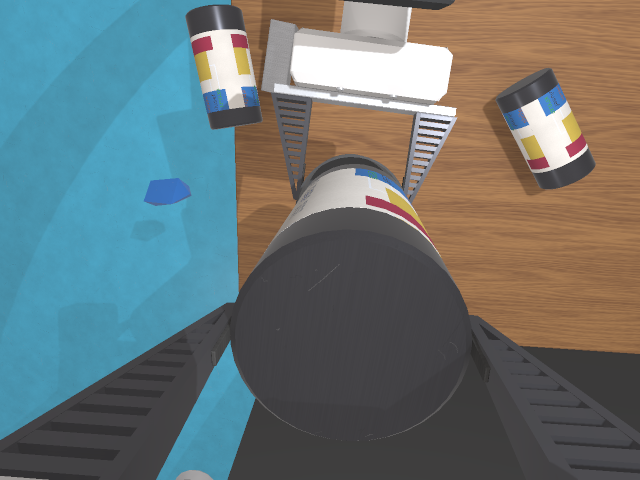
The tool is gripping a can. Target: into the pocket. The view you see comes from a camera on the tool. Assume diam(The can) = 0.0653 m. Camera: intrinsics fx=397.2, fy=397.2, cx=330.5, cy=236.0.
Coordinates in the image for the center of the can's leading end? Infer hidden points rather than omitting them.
[353, 220]

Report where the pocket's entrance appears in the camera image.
[350, 211]

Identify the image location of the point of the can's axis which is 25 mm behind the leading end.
[353, 233]

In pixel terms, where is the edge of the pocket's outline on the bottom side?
[350, 263]

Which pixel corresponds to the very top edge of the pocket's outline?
[351, 157]

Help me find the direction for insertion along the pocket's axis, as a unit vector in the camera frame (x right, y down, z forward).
[0.03, -0.21, 0.98]

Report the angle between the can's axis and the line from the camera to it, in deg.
15.4

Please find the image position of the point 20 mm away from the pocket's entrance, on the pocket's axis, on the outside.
[351, 217]

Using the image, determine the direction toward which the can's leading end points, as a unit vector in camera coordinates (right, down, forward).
[0.07, -0.30, 0.95]

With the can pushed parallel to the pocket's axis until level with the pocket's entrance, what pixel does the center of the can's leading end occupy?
[352, 215]

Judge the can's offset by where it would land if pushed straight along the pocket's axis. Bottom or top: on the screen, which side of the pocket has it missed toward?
bottom

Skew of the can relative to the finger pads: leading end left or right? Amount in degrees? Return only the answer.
0.0°

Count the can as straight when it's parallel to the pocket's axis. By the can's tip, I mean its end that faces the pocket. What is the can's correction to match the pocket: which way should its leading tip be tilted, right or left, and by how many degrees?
Left, 2.2 degrees

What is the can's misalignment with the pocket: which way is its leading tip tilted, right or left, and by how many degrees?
Right, 2.2 degrees

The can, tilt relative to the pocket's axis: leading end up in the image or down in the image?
Up

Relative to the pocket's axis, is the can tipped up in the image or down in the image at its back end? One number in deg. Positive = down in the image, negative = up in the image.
5.4
